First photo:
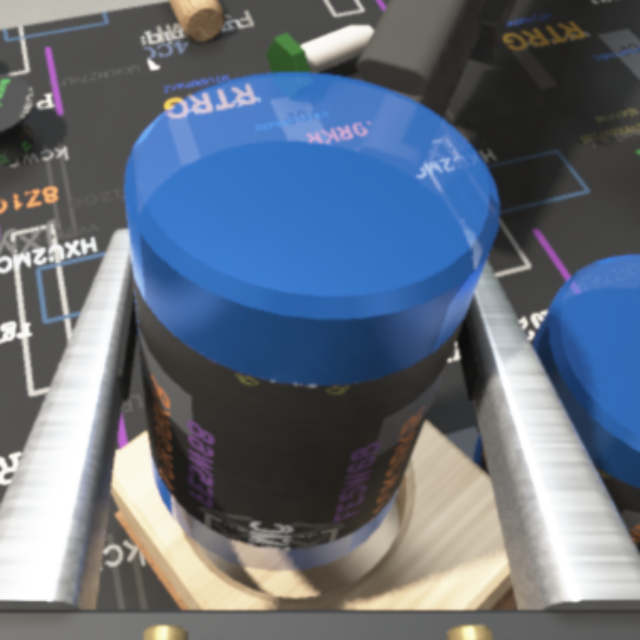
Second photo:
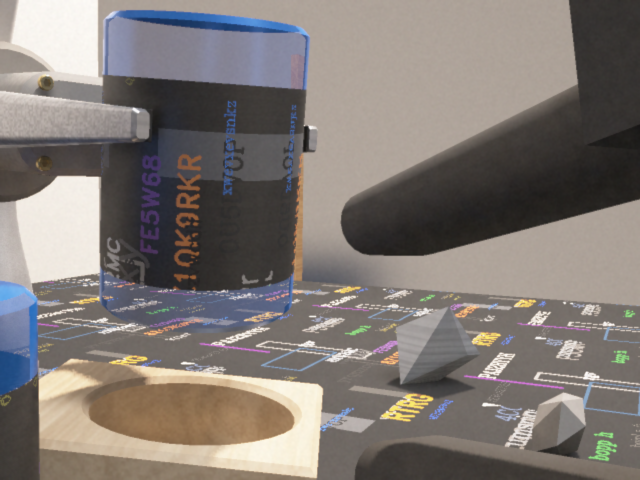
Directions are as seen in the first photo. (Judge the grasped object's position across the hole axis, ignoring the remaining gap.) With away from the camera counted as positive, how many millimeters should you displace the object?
6.7 mm
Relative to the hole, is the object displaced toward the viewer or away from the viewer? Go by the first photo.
Toward the viewer
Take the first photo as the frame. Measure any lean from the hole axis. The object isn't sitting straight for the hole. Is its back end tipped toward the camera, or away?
Away
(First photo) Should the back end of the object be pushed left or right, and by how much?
Left, 6°
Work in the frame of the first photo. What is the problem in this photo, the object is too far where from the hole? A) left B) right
A
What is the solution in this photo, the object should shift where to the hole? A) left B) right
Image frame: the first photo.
B
